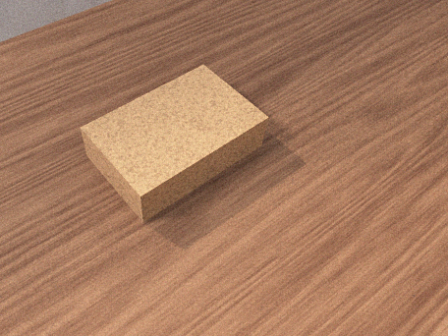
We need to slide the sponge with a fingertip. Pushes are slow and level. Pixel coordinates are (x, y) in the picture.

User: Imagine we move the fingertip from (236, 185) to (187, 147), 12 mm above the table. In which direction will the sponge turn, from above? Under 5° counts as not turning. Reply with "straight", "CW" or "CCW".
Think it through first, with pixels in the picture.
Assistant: In the picture, it goes mostly left.
The center of mass is at (175, 137).
The push's line passes through the center of mass.
Pushing left, through the center of mass, slides it with almost no turn.
Answer: straight
